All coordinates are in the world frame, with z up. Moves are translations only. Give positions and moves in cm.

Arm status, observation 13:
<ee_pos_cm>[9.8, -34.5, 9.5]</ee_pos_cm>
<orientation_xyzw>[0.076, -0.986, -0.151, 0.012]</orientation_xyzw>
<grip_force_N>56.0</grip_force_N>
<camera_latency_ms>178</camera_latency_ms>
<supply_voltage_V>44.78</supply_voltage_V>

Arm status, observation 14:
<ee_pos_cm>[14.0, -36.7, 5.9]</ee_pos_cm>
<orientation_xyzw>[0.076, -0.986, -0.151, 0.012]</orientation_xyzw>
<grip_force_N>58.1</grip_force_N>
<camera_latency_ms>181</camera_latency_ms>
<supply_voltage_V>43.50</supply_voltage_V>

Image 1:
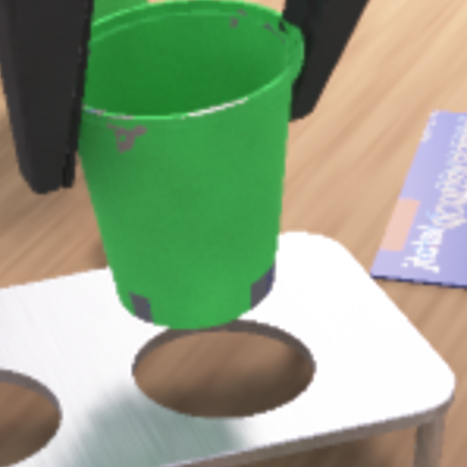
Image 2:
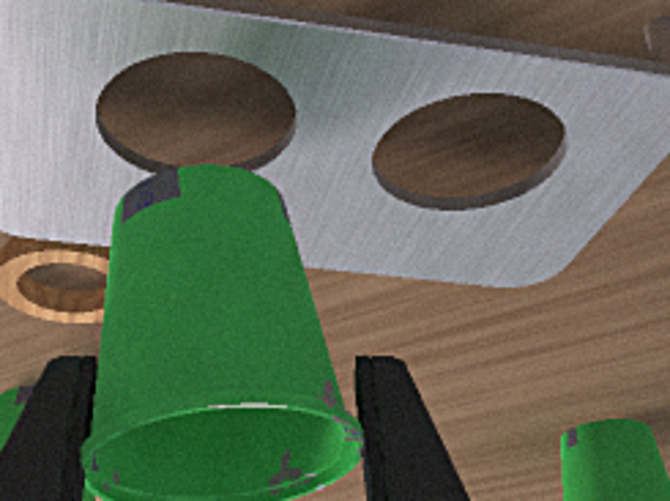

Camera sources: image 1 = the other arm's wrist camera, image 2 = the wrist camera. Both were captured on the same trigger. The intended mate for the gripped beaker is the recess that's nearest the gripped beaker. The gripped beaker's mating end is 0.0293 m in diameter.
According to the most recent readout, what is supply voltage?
43.50 V

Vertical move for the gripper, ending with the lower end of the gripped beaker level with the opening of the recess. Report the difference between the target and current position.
[0.0, 0.0, -1.3]

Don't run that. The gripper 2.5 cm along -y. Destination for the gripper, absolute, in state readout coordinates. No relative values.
[14.0, -39.2, 5.9]
